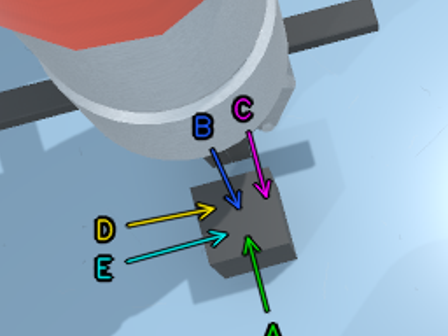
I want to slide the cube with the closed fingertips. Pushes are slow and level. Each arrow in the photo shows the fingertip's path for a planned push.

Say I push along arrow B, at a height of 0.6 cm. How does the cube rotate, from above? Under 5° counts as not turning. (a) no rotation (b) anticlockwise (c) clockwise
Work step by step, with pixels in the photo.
The push goes from [212, 149] to [238, 207].
In the photo, it goes mostly down.
The center of mass is at [246, 225]. Projected to the push's height, it's at [249, 230].
The push's line passes through the center of mass.
Pushing down, through the center of mass, slides it with almost no turn.
Answer: a
